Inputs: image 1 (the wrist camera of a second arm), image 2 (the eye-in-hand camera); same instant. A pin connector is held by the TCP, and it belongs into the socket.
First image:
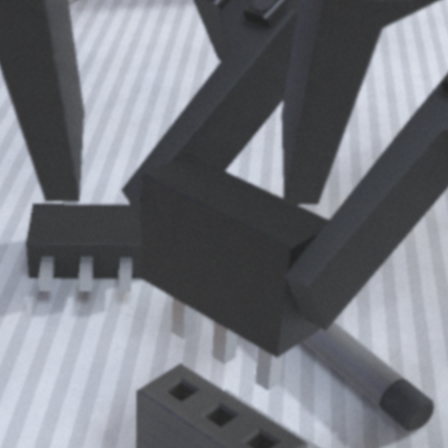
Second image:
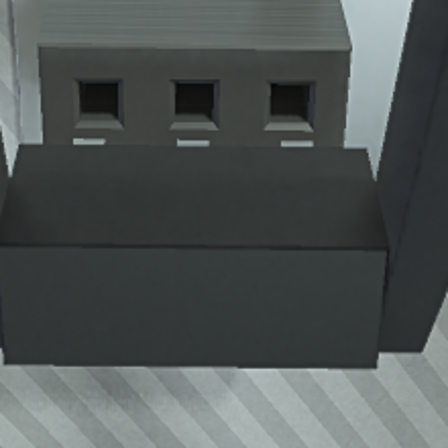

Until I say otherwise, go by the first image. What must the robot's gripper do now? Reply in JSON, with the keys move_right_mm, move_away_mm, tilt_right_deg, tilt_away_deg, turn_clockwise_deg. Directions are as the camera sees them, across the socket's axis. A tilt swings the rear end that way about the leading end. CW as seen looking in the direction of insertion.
{"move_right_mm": 0.1, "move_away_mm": -0.1, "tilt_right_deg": 0, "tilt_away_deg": 0, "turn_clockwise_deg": 0}
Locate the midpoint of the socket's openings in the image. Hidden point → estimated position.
(219, 414)
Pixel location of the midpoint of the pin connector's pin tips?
(223, 356)
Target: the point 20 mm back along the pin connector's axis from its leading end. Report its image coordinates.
(229, 277)
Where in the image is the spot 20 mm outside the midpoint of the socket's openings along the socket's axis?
(225, 343)
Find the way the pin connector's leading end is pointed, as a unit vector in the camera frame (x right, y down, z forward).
[-0.03, 0.77, 0.64]
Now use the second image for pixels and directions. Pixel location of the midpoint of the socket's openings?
(193, 104)
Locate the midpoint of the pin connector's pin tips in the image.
(192, 155)
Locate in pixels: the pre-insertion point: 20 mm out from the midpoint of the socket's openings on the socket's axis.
(193, 168)
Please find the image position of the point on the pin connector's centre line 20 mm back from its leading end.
(191, 228)
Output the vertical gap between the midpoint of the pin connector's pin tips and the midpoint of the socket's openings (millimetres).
16.3
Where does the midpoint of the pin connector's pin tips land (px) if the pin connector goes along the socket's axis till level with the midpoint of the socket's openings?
(193, 104)
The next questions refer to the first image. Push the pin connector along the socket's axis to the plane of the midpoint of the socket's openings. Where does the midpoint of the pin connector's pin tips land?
(219, 414)
